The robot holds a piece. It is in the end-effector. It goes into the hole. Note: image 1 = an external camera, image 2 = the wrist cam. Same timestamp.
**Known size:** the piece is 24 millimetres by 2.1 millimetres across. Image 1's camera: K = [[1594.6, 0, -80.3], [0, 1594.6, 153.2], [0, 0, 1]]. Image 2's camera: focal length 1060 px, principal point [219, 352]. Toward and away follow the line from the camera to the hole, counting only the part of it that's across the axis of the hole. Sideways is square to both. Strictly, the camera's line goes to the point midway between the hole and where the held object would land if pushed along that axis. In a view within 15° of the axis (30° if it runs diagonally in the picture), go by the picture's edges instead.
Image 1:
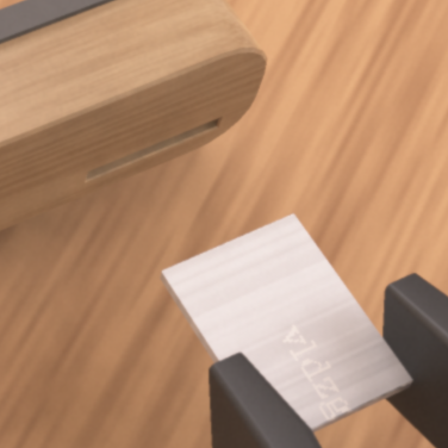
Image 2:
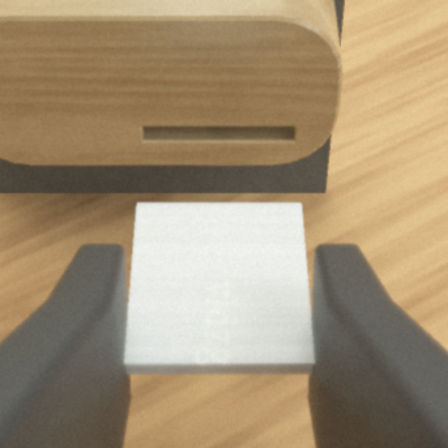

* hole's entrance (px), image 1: [154, 149]
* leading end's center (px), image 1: [226, 244]
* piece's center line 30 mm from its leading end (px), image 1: [335, 405]
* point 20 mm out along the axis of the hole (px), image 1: [217, 247]
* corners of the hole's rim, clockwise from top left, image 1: [88, 172], [220, 118], [217, 127], [86, 181]
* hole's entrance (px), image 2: [218, 134]
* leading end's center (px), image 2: [219, 207]
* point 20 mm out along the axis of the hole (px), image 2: [218, 217]
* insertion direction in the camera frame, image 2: [0.00, -0.76, 0.65]
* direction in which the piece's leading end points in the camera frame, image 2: [0.00, -0.73, 0.68]
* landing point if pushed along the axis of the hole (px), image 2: [219, 117]
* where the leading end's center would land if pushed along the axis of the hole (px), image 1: [157, 138]

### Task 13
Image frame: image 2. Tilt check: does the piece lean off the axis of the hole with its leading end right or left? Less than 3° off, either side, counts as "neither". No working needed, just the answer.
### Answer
neither

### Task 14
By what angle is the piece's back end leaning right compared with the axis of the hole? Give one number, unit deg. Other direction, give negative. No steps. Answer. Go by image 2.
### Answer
0.1

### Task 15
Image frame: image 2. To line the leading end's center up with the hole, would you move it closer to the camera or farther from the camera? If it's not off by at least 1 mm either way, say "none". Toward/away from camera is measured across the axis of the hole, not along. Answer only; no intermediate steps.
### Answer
farther

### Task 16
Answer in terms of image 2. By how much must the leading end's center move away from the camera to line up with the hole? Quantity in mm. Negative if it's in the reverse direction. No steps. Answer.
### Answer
3.3

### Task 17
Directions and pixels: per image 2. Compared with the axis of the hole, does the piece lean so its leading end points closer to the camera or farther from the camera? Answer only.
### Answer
farther

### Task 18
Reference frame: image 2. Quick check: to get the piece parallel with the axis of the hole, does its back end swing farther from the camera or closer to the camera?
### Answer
farther

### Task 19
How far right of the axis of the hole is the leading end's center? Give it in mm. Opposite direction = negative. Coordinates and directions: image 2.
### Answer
0.0

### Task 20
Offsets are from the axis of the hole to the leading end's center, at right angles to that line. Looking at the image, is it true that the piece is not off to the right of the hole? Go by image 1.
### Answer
No

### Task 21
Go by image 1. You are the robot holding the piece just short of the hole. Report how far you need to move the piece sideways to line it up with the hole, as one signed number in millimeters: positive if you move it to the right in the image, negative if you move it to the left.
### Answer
-1.4 mm

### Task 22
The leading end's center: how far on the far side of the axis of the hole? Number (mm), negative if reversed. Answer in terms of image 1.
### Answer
-3.0
